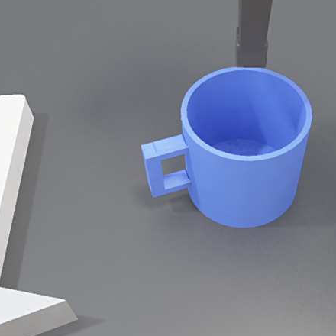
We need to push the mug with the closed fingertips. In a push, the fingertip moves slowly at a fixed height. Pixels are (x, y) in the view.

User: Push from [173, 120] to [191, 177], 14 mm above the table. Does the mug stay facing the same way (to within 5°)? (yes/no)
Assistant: no
